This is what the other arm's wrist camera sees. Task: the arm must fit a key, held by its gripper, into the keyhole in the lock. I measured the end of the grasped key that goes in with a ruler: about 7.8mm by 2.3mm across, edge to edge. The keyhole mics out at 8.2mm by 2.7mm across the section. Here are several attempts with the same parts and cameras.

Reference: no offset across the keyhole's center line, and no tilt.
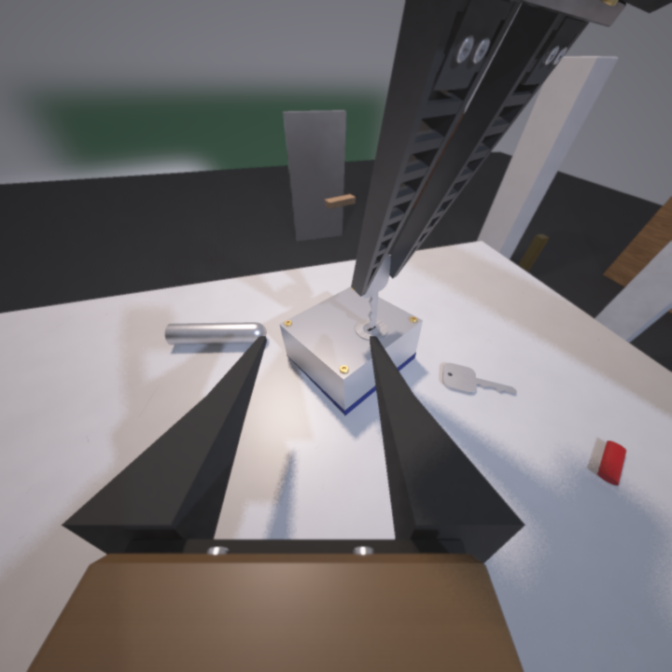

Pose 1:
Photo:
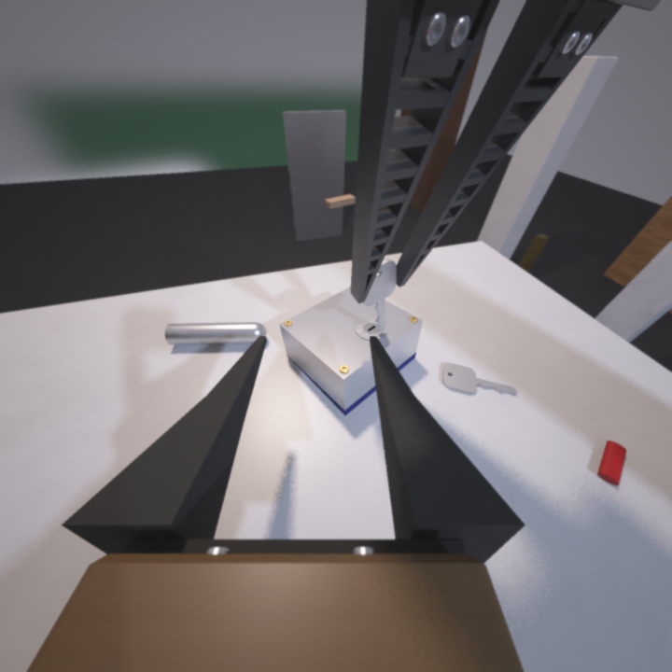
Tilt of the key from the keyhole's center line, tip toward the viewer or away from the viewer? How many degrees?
6° away
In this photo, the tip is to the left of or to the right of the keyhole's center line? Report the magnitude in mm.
7.3 mm right
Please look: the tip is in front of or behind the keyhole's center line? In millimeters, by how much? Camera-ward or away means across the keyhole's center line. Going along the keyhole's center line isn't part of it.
5.1 mm in front
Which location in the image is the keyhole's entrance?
[371, 328]
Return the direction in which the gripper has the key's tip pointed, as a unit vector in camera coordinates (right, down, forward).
[0.16, 0.67, 0.72]

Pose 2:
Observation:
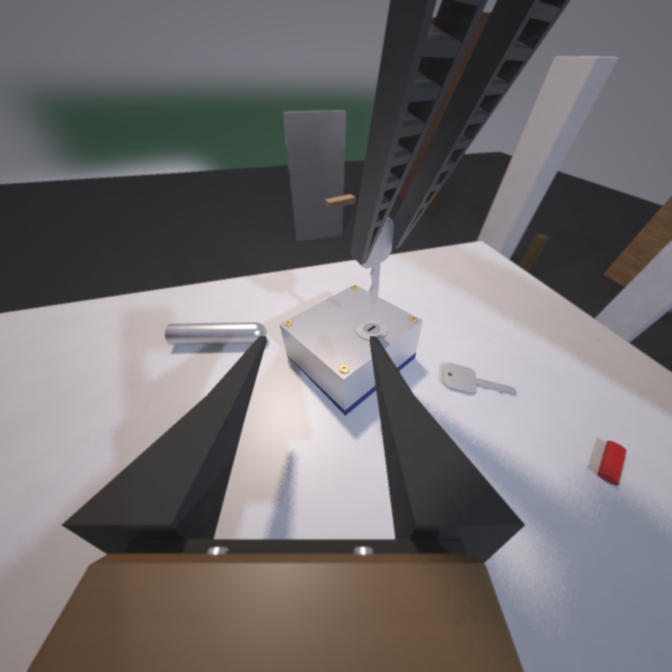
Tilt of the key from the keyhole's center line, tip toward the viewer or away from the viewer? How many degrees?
0°
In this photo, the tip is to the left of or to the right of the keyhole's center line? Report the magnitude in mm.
0.1 mm left
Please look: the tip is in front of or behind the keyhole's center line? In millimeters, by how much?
0.1 mm in front
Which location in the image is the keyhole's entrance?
[371, 328]
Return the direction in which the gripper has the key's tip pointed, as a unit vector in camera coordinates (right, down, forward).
[0.05, 0.74, 0.67]

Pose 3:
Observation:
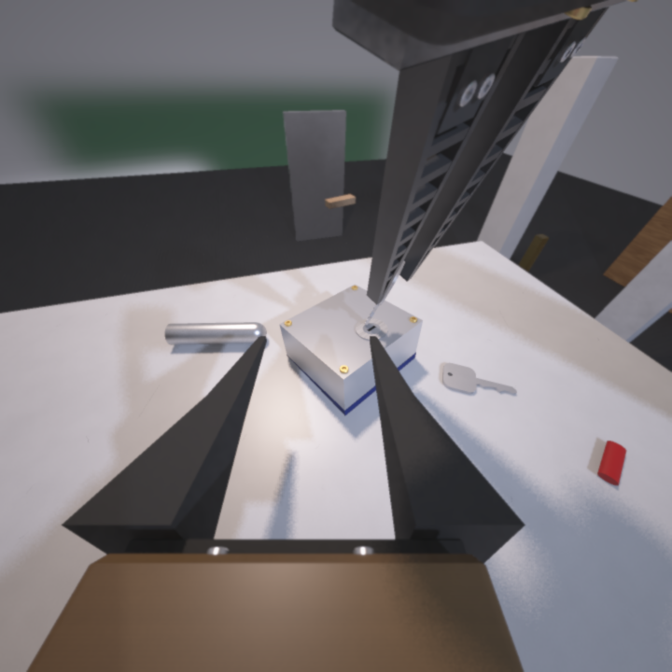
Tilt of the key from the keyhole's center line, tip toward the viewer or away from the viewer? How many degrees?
10° away
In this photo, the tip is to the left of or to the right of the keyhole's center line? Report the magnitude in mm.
4.4 mm left
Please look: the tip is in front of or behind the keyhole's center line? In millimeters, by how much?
4.1 mm behind
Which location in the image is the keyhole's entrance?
[371, 328]
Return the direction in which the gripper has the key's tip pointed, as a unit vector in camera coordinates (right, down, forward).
[-0.27, 0.56, 0.78]

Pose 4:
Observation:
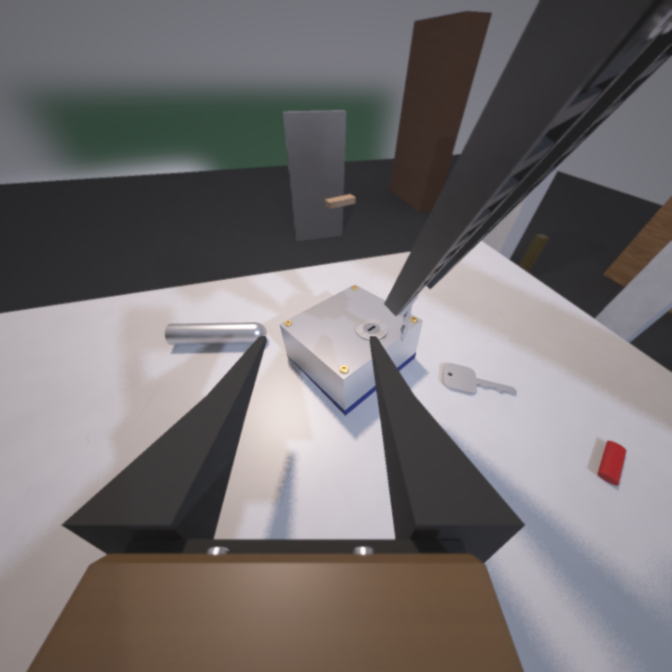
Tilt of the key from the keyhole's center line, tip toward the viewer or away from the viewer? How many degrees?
7° away
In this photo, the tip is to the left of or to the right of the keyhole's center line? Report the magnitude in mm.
23.0 mm right
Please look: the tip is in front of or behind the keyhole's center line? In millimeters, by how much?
18.3 mm in front
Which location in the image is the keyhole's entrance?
[371, 328]
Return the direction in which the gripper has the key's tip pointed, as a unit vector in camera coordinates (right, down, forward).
[0.08, 0.65, 0.76]
